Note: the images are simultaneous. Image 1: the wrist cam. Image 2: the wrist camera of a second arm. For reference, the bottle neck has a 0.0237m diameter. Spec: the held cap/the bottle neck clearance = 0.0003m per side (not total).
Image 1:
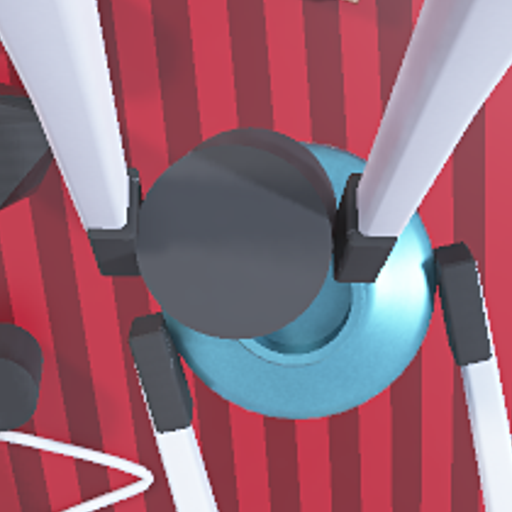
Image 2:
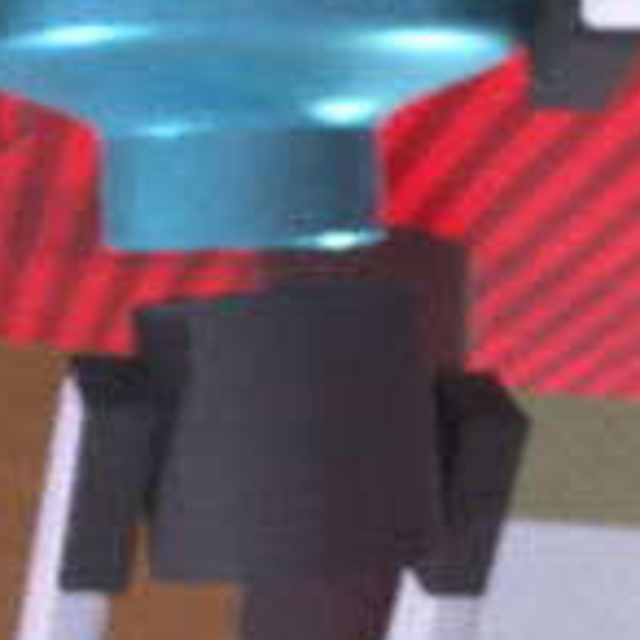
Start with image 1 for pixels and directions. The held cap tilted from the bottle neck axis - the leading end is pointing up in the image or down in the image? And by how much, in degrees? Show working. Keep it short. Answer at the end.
Leading end at (251, 213)
20 mm back along its center line: (236, 237)
If it were straight, that would be at (240, 222)
The difference has a component of 14.2 px down in the image
At about 7.1 px/mm, that's 14.2 / 7.1 = 2.0 mm
Its back end leans asin(2.0 / 20) = 6° that way, so its leading end points up in the image
Final answer: 6° up
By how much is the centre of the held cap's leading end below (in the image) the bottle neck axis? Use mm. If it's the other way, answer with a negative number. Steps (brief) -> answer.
Leading end at (251, 213), bottle neck at (293, 296)
Gap along the axis ≈ 5.2 mm
Pushed straight on, it lands at (253, 210)
Its miss has a component of 85.3 px up in the image
Scale that way ≈ 6.13 px/mm
Offset = 85.3 / 6.13 = 13.9 mm
Final answer: -13.9
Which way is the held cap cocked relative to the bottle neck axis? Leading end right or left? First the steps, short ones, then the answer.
Leading end at (251, 213)
20 mm back along its center line: (236, 237)
If it were straight, that would be at (240, 222)
The difference has a component of 3.8 px left
At about 7.11 px/mm, that's 3.8 / 7.11 = 0.5 mm
Its back end leans asin(0.5 / 20) = 1° that way, so its leading end points right
Final answer: Right
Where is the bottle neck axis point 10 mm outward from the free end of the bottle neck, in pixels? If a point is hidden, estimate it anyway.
(290, 305)
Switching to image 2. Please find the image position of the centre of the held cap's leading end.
(274, 293)
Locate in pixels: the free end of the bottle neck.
(244, 243)
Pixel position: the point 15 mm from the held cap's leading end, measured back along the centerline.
(288, 456)
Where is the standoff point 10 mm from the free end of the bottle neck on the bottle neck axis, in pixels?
(248, 361)
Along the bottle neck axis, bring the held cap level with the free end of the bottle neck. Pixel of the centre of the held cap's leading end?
(272, 237)
